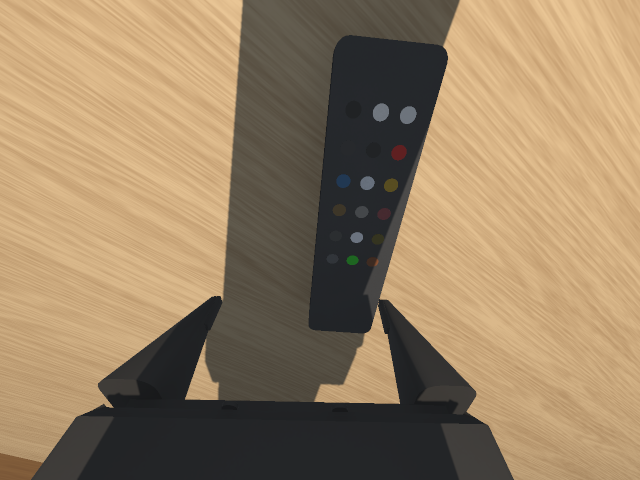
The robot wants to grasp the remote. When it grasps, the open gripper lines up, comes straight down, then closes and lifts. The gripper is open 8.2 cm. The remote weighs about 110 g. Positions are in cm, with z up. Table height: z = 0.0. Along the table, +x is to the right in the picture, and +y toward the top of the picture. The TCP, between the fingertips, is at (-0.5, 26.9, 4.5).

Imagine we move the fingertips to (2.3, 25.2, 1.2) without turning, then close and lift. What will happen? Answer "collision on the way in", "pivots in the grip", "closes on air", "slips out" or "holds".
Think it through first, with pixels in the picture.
Open fingertips: (285, 281) and (409, 284)
Their height above the table: 1.2 cm
Way in: clear.
The fingers overlap it by 0.6 cm from their tips.
Width at the pads: 4.4 cm
Once gripped, the pads press on it head-on.
Weight: about 110 g
Center of mass: (356, 223), 4.3 cm horizontally from the middle of where it's gripped
The pads can hold that.
Answer: holds

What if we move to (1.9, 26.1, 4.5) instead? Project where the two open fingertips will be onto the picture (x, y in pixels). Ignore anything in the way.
(270, 309) and (422, 312)

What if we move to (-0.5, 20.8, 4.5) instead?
(240, 367) and (367, 370)

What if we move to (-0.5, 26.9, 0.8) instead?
(240, 257) and (368, 260)

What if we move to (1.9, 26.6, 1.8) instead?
(275, 271) and (408, 274)

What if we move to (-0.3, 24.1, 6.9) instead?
(221, 374) and (385, 377)

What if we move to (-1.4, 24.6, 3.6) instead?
(220, 316) and (357, 319)

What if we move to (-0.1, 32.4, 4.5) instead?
(205, 202) and (404, 206)

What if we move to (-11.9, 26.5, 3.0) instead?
(38, 283) and (178, 286)
